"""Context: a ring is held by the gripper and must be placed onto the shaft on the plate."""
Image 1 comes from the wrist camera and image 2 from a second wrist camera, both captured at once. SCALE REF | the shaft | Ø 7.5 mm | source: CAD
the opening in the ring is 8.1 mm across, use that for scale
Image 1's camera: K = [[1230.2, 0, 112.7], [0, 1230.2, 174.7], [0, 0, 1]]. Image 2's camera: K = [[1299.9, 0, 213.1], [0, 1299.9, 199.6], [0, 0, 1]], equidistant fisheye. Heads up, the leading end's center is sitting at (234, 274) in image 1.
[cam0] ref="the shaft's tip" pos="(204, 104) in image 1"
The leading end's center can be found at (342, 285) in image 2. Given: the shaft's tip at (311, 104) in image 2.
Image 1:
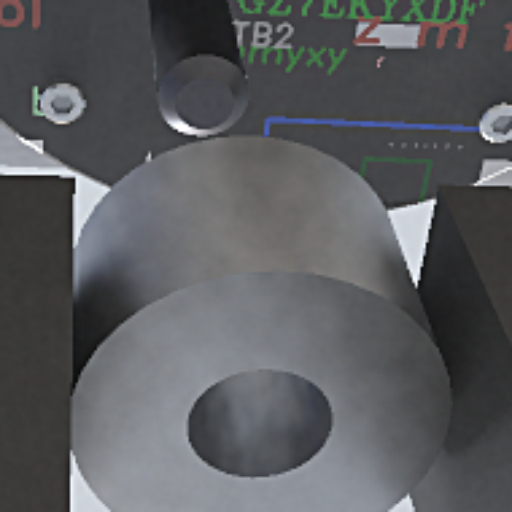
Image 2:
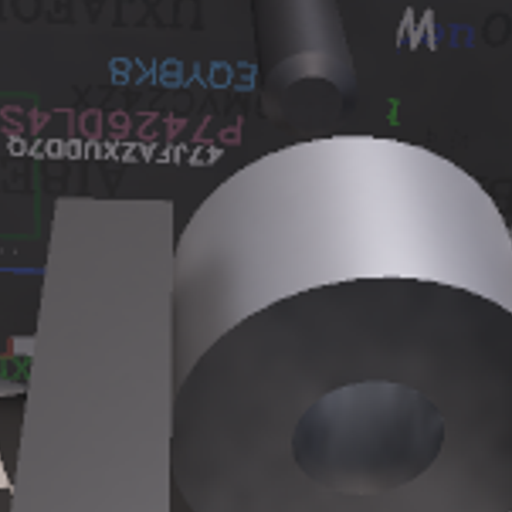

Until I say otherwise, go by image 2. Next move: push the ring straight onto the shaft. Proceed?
Yes. It's lined up and straight, so guide it straight on.

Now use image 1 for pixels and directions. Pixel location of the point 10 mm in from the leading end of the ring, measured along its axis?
(251, 378)

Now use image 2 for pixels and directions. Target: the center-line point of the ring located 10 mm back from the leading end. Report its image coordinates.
(360, 392)

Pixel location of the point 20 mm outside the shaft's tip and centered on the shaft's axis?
(337, 253)

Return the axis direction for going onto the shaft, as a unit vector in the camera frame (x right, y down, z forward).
[-0.02, -0.53, 0.85]

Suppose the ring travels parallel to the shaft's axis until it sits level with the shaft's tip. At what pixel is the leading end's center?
(311, 106)

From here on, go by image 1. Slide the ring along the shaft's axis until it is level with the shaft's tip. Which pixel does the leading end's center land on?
(204, 101)
